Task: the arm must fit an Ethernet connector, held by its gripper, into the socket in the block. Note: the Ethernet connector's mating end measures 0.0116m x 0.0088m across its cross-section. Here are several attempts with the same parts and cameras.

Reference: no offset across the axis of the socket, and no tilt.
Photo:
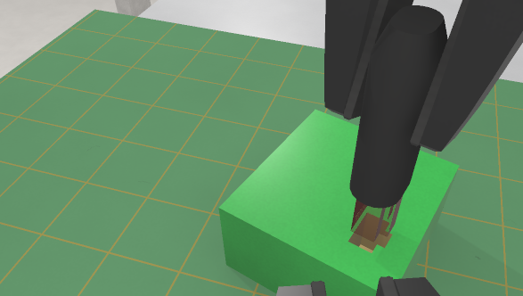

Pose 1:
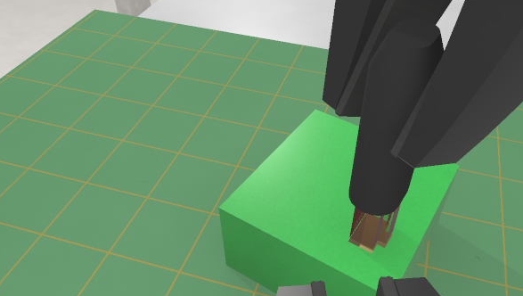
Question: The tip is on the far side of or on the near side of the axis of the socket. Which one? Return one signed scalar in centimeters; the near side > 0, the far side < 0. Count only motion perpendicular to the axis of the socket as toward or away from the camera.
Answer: 0.01

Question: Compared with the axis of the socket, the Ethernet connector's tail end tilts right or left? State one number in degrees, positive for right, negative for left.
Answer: 0

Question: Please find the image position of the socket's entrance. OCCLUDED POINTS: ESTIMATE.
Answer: (369, 231)

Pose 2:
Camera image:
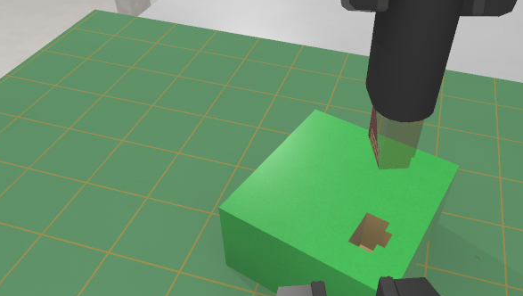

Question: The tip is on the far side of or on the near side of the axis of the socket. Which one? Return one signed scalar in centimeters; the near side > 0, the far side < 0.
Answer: -0.01

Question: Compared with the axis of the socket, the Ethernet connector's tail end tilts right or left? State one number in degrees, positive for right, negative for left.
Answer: -1

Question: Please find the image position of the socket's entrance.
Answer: (369, 231)

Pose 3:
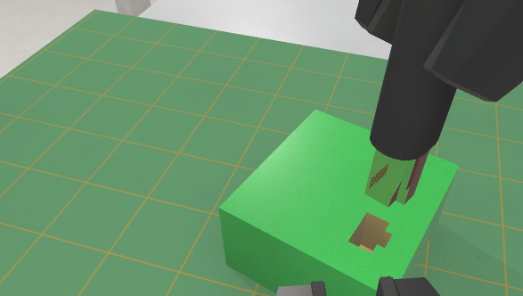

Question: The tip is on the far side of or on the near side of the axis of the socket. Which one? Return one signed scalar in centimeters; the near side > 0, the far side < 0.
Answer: 0.06

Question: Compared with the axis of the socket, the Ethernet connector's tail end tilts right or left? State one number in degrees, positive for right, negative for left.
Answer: 2

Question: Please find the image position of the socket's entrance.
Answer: (369, 231)

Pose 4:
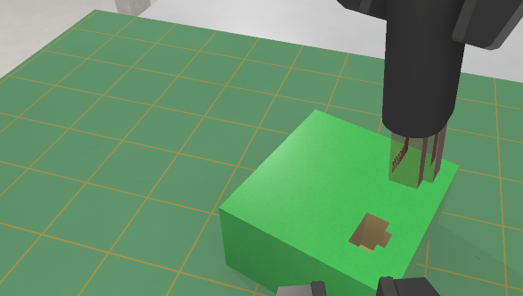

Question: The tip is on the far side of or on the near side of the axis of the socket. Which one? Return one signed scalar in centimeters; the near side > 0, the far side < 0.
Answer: 0.08

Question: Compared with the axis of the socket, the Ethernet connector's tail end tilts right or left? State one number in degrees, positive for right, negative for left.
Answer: -7

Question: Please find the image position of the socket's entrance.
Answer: (369, 231)
